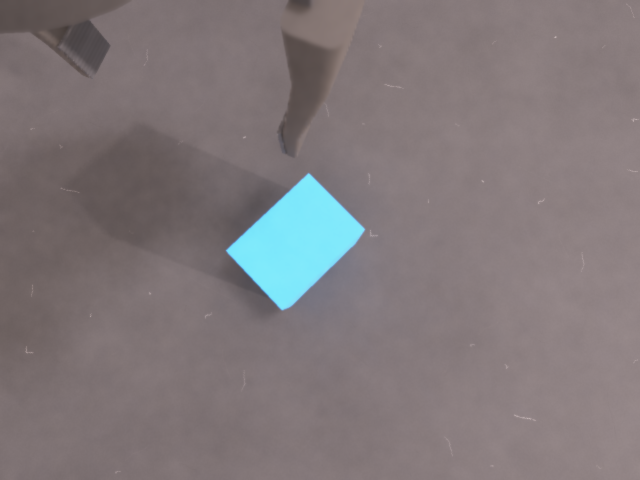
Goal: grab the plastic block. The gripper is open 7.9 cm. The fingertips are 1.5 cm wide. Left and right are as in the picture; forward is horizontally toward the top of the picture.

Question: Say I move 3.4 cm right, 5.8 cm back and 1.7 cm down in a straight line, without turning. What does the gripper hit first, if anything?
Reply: Nothing
